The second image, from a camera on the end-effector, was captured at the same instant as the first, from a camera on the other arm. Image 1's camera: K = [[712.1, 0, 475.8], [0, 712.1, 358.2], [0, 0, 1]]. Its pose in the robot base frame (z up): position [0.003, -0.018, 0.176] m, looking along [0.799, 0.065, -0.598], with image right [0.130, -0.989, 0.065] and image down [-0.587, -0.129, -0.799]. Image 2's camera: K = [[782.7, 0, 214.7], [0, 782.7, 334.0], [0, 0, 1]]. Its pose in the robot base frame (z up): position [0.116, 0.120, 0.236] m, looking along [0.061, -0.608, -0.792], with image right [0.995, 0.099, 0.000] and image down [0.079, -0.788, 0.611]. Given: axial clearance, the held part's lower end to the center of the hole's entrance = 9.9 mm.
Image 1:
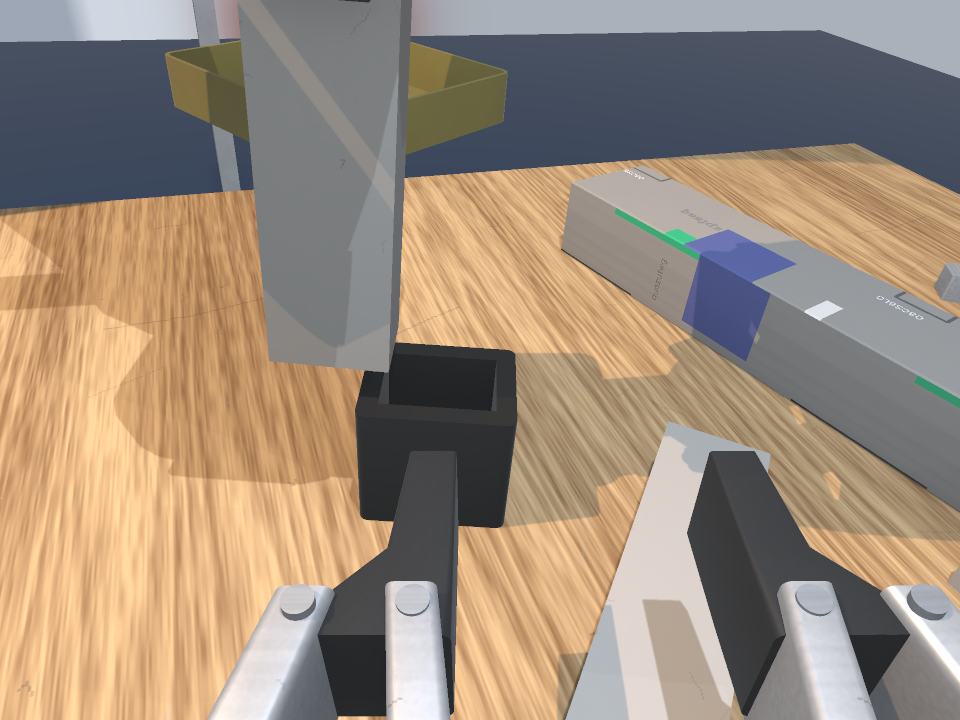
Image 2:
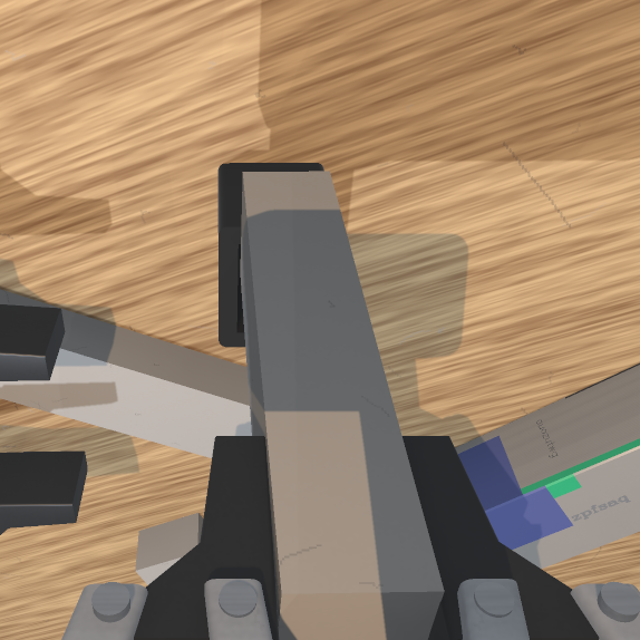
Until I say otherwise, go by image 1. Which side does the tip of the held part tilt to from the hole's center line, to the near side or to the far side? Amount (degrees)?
near side, 1°
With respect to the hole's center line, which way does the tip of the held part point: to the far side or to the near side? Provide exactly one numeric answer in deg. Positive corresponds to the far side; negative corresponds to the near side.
-1
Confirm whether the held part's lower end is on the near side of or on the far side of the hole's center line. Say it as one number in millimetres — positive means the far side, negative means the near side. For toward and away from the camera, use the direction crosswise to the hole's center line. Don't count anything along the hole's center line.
3.2
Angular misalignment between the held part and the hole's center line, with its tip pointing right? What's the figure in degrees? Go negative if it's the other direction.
-2
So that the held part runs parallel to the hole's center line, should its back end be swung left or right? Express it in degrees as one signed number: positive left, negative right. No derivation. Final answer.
2
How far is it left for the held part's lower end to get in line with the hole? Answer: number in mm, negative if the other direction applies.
-25.7
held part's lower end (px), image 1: [337, 343]
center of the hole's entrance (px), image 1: [440, 380]
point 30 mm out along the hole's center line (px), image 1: [444, 279]
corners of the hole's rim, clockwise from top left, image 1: [388, 353], [496, 360], [496, 411], [377, 403]
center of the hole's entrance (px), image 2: [276, 290]
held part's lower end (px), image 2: [282, 224]
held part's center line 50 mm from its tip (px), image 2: [304, 362]
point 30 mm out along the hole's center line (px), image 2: [283, 360]
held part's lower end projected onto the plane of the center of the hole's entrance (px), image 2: [280, 204]
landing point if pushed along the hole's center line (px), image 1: [339, 374]
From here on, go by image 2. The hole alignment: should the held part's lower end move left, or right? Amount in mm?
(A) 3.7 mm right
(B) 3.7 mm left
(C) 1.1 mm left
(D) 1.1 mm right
B
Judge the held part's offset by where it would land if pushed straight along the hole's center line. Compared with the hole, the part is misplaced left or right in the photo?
Right
